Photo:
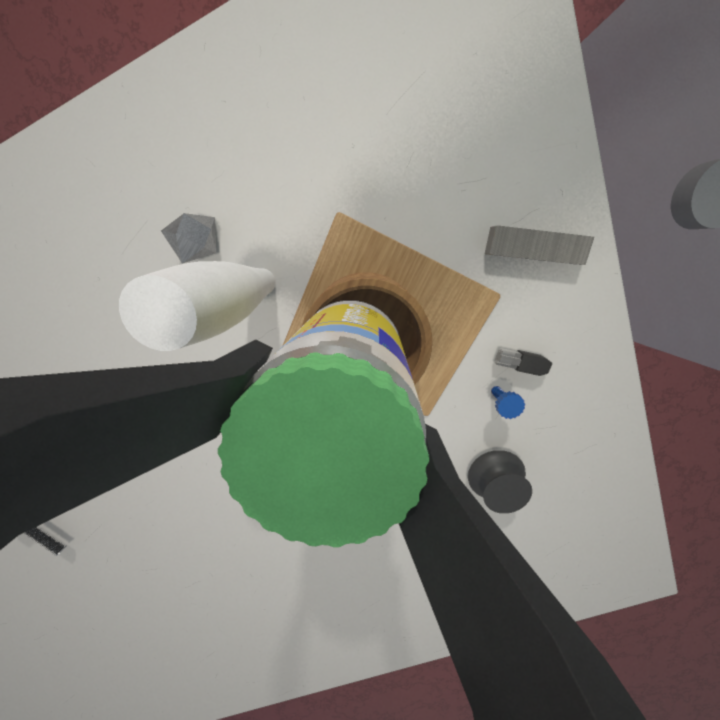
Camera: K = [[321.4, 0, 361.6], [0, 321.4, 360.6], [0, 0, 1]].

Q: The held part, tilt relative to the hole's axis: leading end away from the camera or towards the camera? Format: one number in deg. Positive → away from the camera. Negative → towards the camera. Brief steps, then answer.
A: If it were straight, the held part would be seen about 17° from end-on
It's seen about 17° from end-on
Its rear end leans 17 - 17 = 0°
Answer: 0
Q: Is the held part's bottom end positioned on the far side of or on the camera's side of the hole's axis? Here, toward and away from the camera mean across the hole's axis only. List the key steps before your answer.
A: Leading end at x=350, y=350, hole at x=366, y=346
Gap along the axis ≈ 1.1 mm
Pushed straight in, it lands at x=350, y=350
Its miss has a component of 4.4 px away from the camera
Scale that way ≈ 1.65 px/mm
Offset = 4.4 / 1.65 = 2.7 mm
Answer: far side
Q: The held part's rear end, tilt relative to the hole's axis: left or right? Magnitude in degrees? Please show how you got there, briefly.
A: Leading end at x=350, y=350
50 mm back along its center line: x=342, y=383
If it were straight, that would be at x=346, y=384
The difference has a component of 3.8 px left
At about 2.31 px/mm, that's 3.8 / 2.31 = 1.6 mm
Its rear end leans asin(1.6 / 50) = 2° that way, so its leading end points right
Answer: left, 2°
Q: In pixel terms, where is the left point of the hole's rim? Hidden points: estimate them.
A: x=309, y=343
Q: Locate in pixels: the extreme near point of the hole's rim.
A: x=369, y=289
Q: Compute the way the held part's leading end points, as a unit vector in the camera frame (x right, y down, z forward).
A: [0.03, -0.31, 0.95]
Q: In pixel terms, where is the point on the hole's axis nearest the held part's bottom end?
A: x=366, y=346
